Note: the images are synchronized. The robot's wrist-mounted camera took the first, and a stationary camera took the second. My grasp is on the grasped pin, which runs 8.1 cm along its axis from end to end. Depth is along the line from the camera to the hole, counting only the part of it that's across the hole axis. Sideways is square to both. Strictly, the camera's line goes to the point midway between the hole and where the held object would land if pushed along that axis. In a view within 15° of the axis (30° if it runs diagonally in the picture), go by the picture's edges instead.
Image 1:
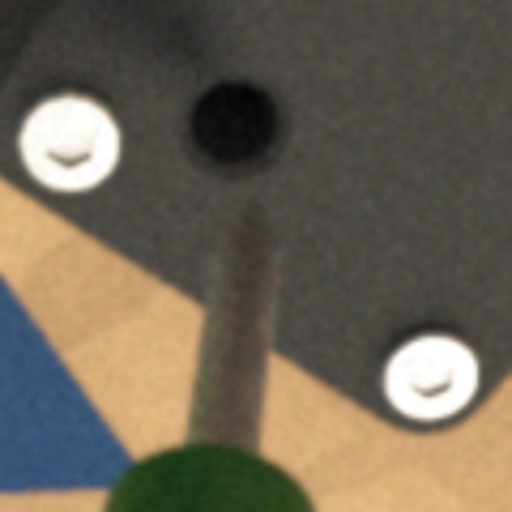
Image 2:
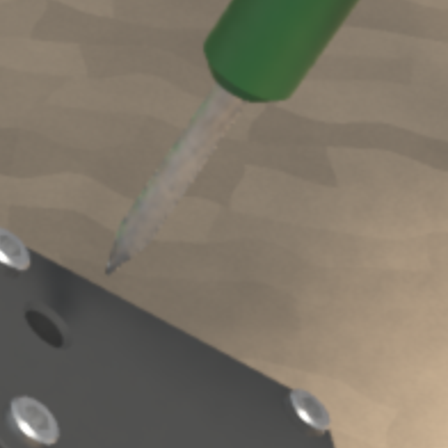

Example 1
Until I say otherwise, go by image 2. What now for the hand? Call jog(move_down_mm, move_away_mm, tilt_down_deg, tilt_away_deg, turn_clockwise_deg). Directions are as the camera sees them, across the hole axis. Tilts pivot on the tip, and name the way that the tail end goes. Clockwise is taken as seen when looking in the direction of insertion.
jog(-0.6, 0.5, 10, 5, 0)
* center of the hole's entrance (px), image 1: (234, 127)
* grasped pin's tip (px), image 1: (254, 198)
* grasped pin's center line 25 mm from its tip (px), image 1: (219, 464)
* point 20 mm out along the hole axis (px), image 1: (252, 267)
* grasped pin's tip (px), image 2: (107, 273)
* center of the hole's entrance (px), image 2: (48, 324)
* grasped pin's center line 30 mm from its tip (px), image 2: (248, 68)
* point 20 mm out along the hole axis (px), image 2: (162, 212)
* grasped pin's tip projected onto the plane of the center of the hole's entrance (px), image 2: (50, 329)
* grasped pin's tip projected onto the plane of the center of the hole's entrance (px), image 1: (245, 130)
